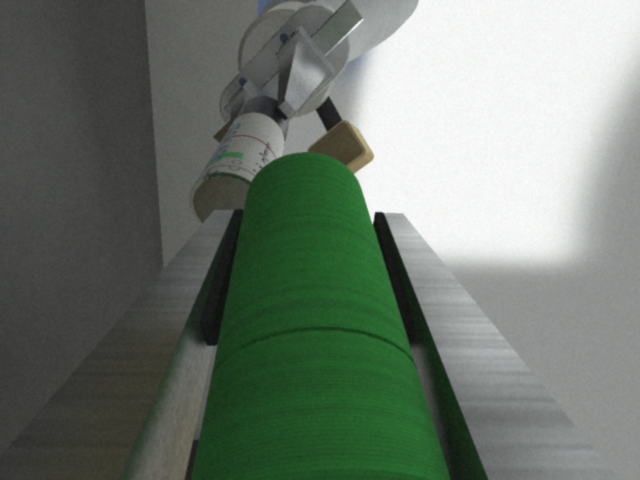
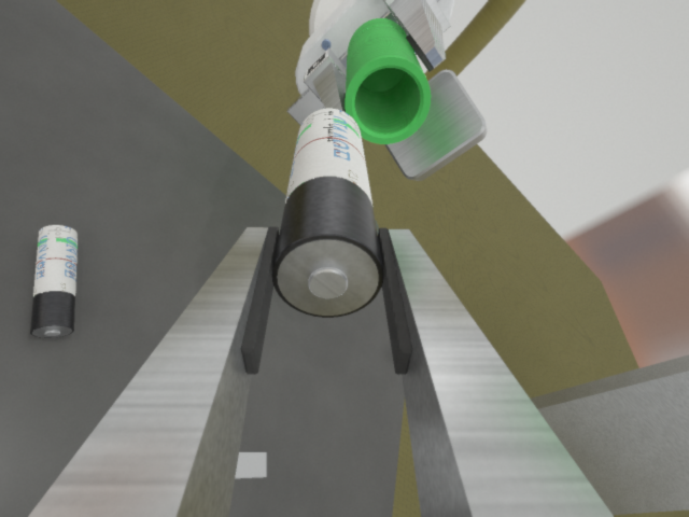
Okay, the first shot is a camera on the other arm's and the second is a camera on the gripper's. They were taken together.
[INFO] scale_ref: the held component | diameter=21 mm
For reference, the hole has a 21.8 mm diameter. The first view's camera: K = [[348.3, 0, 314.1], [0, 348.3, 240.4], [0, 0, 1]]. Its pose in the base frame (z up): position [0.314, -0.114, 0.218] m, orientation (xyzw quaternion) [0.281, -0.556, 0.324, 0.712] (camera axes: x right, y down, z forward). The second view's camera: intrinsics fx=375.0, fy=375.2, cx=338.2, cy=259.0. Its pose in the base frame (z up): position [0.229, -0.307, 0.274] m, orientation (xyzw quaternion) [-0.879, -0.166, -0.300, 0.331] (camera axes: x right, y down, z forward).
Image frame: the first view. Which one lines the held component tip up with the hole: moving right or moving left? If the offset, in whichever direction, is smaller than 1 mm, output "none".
Right
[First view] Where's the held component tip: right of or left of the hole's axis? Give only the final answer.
Left
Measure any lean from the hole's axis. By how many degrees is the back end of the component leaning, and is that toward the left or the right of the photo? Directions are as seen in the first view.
4°, toward the right.
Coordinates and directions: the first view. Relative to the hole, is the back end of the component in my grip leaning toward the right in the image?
Yes
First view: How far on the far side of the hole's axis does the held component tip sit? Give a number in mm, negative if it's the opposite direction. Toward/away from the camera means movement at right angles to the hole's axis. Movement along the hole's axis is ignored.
9
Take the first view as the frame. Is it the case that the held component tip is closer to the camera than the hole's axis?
No
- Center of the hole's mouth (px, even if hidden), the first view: (305, 207)
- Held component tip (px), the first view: (228, 208)
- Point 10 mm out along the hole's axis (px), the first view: (304, 186)
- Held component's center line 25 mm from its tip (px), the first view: (245, 167)
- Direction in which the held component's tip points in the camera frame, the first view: [-0.02, 0.61, -0.79]
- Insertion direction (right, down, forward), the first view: [0.05, 0.63, -0.78]
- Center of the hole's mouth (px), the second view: (387, 104)
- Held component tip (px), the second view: (329, 140)
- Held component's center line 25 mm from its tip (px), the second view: (329, 173)
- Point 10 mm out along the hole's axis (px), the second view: (389, 115)
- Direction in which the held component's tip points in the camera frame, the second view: [-0.01, -0.62, 0.78]
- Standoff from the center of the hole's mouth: 8 mm
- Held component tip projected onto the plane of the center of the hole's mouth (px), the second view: (330, 129)
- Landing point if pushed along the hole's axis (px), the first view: (223, 227)
